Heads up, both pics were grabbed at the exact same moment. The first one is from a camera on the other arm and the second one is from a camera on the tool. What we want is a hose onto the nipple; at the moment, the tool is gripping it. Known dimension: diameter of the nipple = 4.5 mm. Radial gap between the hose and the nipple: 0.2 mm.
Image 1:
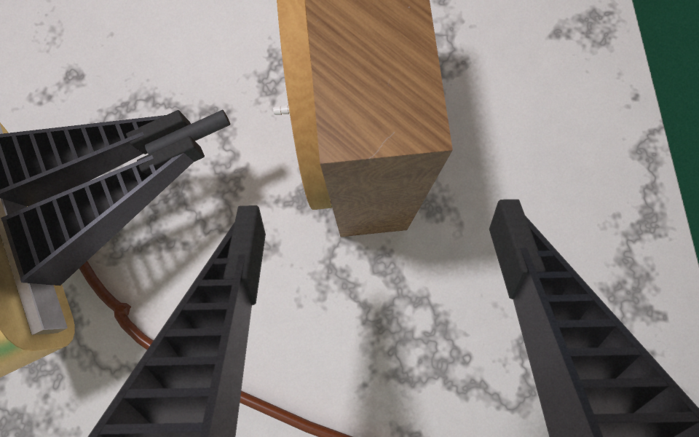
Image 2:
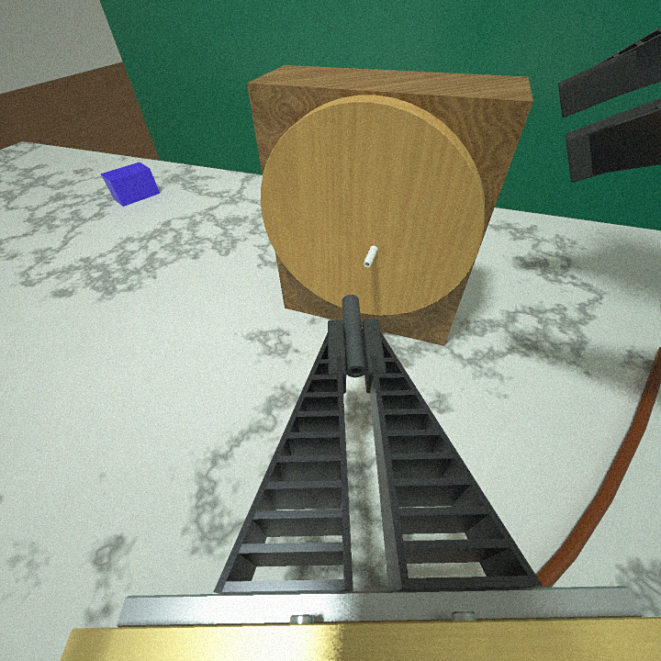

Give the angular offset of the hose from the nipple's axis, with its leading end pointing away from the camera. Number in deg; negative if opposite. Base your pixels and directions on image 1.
9

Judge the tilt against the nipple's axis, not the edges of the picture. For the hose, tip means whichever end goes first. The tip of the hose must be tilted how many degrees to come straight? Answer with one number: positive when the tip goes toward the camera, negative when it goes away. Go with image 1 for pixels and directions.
+9°

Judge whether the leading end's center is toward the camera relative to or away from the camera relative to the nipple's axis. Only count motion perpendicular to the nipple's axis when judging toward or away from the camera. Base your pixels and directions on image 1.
Away

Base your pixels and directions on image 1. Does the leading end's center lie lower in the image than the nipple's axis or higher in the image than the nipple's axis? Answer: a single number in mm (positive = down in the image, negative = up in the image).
0.5

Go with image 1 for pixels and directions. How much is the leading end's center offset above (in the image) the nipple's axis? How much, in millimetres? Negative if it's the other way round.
-0.5

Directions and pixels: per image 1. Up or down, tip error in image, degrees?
Up 18°

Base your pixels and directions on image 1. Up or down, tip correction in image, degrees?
Down 18°
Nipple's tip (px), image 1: (273, 111)
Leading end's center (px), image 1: (226, 117)
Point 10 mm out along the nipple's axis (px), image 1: (253, 113)
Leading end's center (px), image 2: (350, 300)
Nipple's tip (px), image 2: (367, 264)
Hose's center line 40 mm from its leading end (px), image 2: (355, 367)
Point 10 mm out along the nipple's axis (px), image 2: (361, 276)
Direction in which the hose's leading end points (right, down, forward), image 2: [-0.01, -0.74, 0.67]
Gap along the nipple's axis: 24.6 mm
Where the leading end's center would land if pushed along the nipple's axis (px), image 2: (363, 270)
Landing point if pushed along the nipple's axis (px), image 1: (275, 112)
